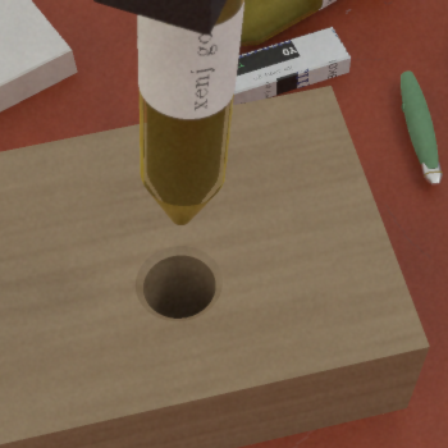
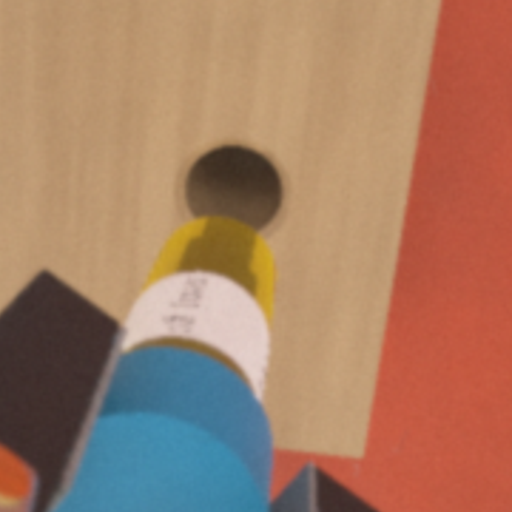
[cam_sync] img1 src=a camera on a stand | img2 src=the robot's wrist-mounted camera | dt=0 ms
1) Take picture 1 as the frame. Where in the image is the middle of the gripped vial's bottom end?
(180, 217)
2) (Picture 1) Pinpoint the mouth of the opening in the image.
(178, 282)
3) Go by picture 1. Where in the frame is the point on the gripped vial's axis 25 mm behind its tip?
(184, 144)
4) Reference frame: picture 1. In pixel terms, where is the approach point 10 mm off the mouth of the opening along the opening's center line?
(175, 262)
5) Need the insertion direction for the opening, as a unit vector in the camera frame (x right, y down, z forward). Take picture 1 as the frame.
[0.03, 0.48, 0.88]
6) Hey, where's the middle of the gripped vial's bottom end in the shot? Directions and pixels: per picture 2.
(225, 243)
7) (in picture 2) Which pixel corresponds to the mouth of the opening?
(232, 195)
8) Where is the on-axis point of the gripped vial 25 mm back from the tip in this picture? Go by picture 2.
(210, 294)
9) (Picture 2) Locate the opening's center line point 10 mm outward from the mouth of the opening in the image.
(228, 214)
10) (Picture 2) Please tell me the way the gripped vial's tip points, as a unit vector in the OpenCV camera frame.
[0.03, -0.27, 0.96]
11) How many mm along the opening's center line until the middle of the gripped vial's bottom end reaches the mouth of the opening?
29.7 mm
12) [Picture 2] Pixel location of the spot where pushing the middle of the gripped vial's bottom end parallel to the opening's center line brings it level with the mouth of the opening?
(238, 182)
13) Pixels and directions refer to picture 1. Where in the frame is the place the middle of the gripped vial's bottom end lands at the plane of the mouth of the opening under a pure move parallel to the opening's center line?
(189, 282)
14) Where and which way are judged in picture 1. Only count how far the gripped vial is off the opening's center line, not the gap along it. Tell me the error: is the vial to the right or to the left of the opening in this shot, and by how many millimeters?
To the right, 2.7 millimeters
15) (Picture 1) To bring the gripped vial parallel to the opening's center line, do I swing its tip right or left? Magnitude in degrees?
6.1° right
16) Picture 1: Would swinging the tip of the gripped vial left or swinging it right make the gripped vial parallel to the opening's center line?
right
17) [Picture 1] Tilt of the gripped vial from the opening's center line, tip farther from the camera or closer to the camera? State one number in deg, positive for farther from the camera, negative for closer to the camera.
-1.4
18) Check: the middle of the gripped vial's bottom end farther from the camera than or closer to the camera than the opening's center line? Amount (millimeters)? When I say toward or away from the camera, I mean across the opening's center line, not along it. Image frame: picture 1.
0.5 mm closer
